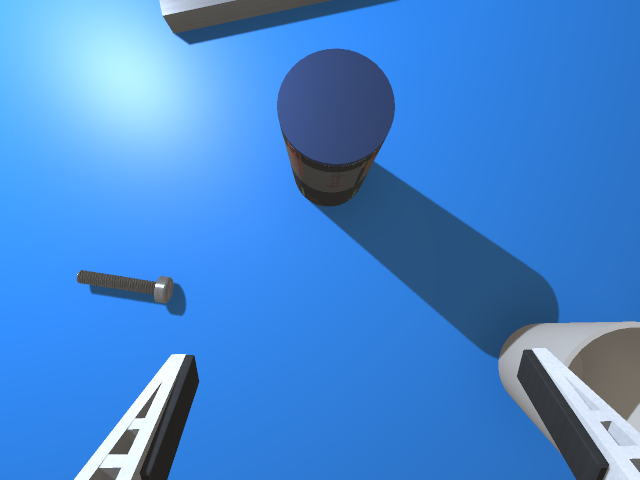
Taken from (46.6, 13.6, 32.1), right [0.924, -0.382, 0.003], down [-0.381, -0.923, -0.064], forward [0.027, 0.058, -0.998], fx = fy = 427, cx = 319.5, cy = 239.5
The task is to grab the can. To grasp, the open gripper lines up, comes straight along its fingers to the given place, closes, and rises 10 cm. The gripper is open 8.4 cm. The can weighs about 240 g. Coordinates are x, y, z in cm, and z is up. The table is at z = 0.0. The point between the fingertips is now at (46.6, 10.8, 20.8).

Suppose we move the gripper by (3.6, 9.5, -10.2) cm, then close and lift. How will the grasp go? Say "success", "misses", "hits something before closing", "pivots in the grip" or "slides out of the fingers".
success
